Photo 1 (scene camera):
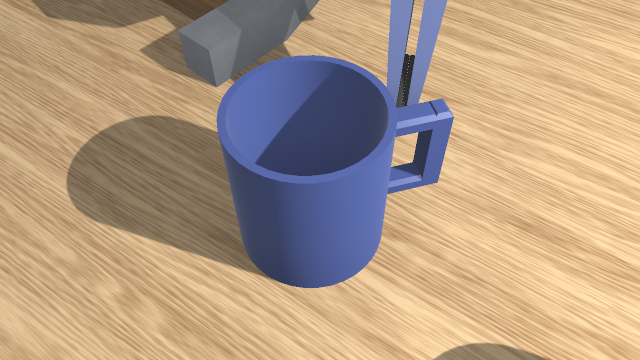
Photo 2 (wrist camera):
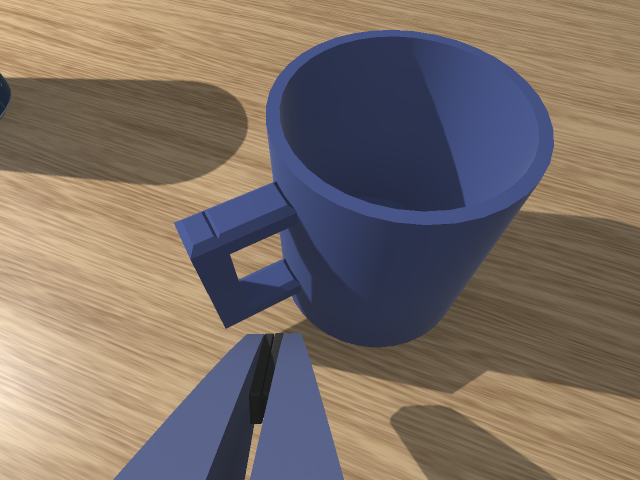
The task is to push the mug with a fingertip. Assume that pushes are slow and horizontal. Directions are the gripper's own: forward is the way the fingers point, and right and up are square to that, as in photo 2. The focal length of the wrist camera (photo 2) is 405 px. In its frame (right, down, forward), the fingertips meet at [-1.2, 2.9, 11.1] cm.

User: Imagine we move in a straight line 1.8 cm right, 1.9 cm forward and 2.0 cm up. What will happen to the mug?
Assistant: It slides along with almost no turn.

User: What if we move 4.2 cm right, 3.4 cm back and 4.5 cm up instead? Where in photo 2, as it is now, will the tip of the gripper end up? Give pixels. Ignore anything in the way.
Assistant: [496, 183]

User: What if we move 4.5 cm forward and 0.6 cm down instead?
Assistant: [285, 307]

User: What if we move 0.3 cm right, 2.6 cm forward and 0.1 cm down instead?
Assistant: [290, 312]

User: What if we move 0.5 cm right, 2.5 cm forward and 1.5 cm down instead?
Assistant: [296, 353]

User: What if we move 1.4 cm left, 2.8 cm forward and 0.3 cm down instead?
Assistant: [242, 318]

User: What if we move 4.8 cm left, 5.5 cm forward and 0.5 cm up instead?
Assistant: [165, 275]

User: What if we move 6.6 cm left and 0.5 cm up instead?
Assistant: [25, 332]
